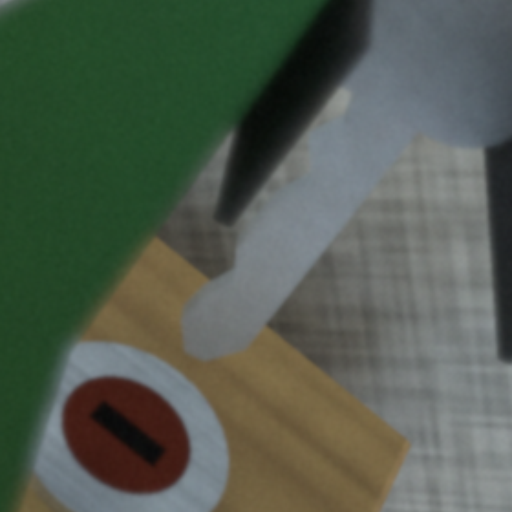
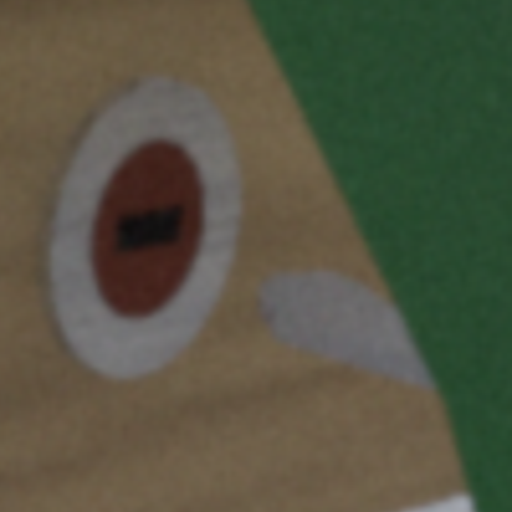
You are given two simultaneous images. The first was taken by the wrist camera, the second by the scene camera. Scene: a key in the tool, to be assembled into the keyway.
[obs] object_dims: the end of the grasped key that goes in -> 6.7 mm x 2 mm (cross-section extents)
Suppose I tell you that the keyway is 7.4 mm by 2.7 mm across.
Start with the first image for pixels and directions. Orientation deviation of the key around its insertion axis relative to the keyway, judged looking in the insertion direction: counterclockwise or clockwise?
counterclockwise

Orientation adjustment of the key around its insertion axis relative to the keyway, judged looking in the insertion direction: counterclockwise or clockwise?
clockwise

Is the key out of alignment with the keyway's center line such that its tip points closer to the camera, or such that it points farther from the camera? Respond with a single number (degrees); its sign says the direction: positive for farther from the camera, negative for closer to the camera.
-3

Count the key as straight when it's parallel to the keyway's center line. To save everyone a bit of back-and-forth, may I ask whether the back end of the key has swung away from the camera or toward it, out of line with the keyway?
Away

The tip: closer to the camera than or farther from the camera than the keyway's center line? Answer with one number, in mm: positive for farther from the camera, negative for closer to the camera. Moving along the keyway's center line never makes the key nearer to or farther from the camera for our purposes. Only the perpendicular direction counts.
2.5

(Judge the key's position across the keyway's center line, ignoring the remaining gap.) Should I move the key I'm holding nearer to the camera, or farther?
I should move it nearer.
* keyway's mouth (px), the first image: (127, 433)
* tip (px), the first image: (196, 349)
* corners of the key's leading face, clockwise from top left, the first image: (187, 337), (207, 346), (204, 361), (184, 352)
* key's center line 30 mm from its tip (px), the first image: (385, 102)
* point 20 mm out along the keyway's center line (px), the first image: (240, 294)
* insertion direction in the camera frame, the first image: [-0.59, 0.68, 0.42]
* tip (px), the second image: (267, 293)
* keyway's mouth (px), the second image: (148, 229)
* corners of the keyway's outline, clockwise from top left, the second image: (116, 215), (183, 204), (180, 242), (113, 254)
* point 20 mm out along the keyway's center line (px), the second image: (388, 285)
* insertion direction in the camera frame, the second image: [-0.77, -0.15, 0.62]
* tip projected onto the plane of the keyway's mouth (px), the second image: (146, 264)
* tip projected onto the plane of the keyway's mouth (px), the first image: (140, 417)

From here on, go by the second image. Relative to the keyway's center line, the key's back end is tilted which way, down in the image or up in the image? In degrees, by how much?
down, 3°

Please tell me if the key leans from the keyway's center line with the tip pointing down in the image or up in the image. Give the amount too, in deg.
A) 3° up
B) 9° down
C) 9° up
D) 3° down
A
